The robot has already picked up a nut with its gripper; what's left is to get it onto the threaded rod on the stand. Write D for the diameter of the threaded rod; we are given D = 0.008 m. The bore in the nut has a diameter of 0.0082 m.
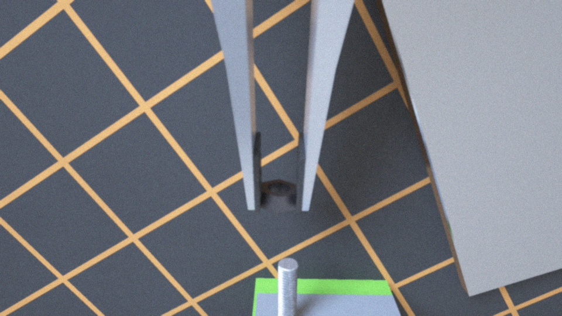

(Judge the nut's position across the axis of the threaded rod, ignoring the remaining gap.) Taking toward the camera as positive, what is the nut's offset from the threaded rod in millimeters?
-1.6 mm
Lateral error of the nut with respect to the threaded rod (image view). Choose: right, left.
Left
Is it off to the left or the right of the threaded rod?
left
